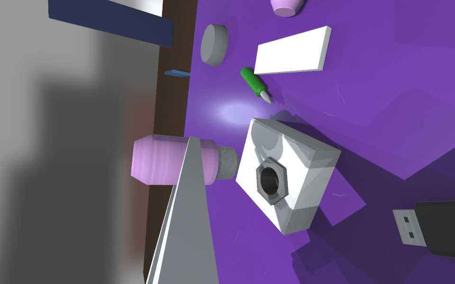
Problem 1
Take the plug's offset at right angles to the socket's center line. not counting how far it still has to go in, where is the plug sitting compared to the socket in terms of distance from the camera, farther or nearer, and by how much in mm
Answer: nearer, 10.2 mm
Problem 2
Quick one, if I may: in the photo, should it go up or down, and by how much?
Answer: Down, 11.7 mm
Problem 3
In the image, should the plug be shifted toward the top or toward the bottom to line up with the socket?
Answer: Toward the bottom
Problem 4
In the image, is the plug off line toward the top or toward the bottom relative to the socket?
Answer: Toward the top
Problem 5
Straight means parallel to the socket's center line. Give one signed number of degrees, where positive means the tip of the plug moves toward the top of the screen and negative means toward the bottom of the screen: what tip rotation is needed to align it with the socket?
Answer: 4
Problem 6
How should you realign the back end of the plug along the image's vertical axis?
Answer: Tilt it down
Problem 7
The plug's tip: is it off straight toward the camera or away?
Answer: Toward, by 4°.
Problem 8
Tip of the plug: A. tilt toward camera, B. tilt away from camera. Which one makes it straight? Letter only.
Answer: B
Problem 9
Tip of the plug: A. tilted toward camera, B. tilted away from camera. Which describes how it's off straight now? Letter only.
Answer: A
